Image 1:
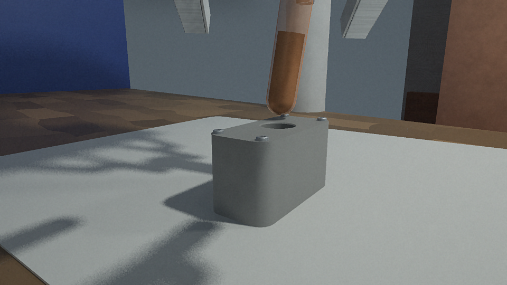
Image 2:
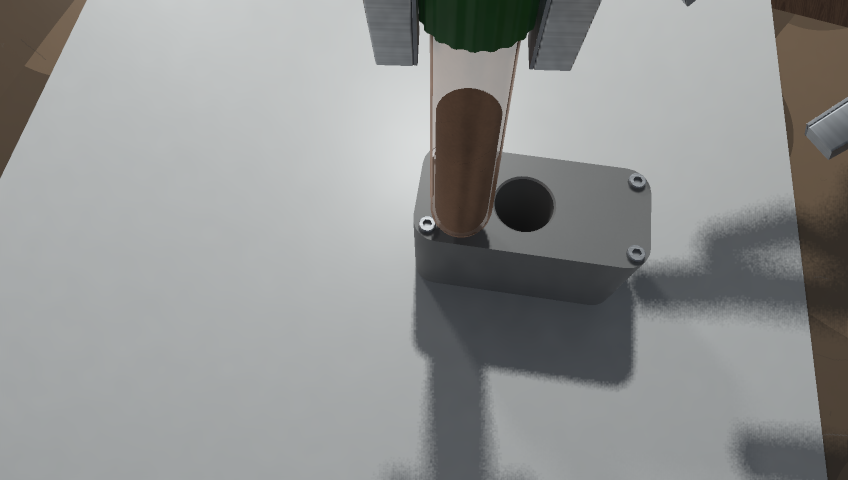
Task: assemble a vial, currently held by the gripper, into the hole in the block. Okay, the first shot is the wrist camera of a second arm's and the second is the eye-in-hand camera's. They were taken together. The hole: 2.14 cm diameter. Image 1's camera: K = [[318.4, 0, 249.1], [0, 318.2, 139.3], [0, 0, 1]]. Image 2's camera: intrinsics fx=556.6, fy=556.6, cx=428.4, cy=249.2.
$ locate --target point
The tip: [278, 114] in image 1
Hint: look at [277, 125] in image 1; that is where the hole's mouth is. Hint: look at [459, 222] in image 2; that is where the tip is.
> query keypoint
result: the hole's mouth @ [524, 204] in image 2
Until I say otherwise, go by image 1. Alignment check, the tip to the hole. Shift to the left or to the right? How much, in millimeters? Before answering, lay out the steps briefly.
Tip at [278, 114], hole at [277, 125]
Gap along the axis ≈ 3.1 mm
Pushed straight in, it lands at [278, 118]
Its miss has a component of 0.8 px to the right
Scale that way ≈ 1.52 px/mm
Offset = 0.8 / 1.52 = 0.5 mm
=> Left, 0.5 mm
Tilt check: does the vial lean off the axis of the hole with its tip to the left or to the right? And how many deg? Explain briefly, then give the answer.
Tip at [278, 114]
50 mm back along its center line: [290, 39]
If it were straight, that would be at [280, 39]
The difference has a component of 10.0 px to the right
At about 1.53 px/mm, that's 10.0 / 1.53 = 6.5 mm
Its top leans asin(6.5 / 50) = 7° that way, so its tip points to the left
=> Left, 7°
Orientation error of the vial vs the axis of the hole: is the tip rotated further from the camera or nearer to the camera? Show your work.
If it were straight, the vial would be seen about 82° from end-on
It's seen about 79° from end-on
Its top leans 82 - 79 = 3° nearer to the camera, so its tip points further from the camera
=> Further
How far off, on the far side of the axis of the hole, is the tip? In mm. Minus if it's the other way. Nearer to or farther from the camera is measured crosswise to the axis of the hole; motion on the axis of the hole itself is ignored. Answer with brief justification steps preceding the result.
Image 1: tip at [278, 114], hole at [277, 125]
Image 2: tip at [459, 222], hole at [524, 204]
Let g be the gap along the axis, d the offset away from image 1's camera, and s the offset to the right in image 1
s ≈ 0.5 mm
In image 1 it looks 7.6 mm out along the axis: 0.98 g + 0.18 d = 7.6
In image 2 it looks -18.7 mm across the axis (right is positive): -0.73 d - 0.69 s = -18.7
Solving: g = 3.1 mm, d = 25.1 mm
=> +25.1
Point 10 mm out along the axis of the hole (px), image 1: [278, 109]
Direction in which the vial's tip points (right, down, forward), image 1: [-0.13, 0.95, 0.28]
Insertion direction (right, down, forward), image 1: [0.00, 0.97, 0.22]
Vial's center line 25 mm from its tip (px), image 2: [463, 179]
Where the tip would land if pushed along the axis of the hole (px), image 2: [459, 226]
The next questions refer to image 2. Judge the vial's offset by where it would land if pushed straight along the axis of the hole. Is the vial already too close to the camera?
Yes
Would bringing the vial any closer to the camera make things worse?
Yes
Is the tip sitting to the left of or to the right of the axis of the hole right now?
Left
